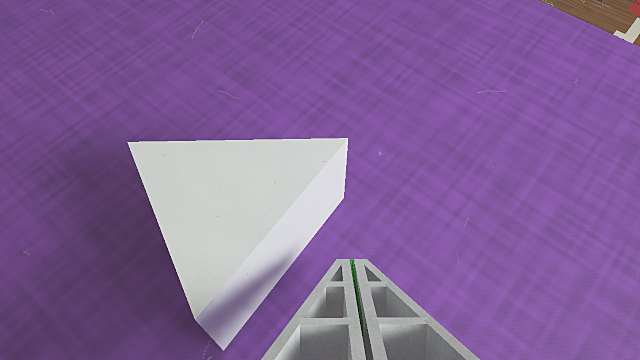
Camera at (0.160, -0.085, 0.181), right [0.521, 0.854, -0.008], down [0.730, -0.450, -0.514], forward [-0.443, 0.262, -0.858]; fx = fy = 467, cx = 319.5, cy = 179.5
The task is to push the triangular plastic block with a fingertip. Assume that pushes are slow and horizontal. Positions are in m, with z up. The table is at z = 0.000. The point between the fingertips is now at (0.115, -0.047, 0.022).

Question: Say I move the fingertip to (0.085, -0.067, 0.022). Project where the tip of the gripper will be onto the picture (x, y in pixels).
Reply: (260, 229)

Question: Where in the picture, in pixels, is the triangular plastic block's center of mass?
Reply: (236, 220)

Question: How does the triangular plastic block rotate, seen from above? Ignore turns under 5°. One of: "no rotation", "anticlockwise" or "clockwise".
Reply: no rotation

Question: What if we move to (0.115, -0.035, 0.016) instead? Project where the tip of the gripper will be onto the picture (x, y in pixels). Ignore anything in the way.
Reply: (376, 259)
